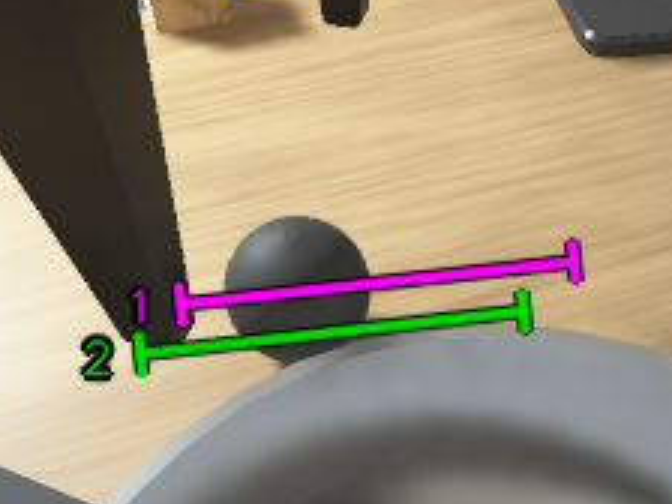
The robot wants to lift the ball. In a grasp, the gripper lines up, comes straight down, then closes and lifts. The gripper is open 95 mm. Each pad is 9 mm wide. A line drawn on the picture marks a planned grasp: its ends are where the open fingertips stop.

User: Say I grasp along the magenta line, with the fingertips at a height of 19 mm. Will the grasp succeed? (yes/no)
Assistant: yes
